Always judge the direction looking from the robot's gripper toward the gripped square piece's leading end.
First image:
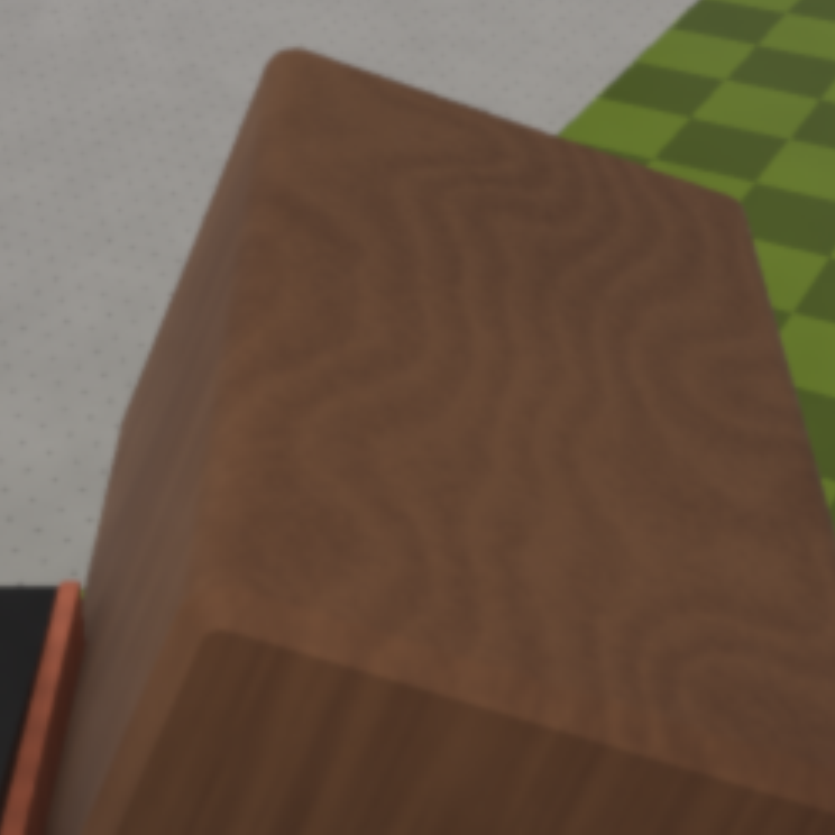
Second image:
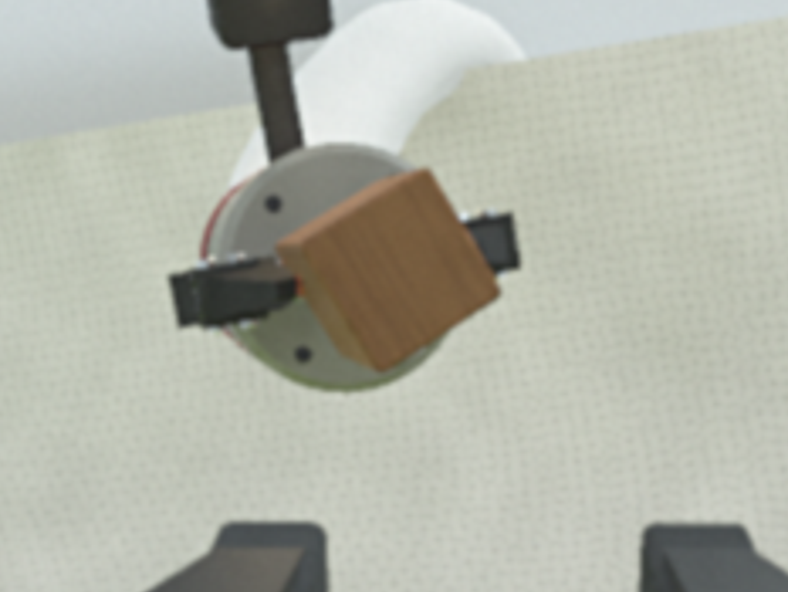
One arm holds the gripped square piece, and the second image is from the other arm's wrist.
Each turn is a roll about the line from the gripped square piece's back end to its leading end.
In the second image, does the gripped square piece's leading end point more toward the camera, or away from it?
Toward
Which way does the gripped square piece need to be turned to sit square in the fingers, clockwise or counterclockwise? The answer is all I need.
Counterclockwise
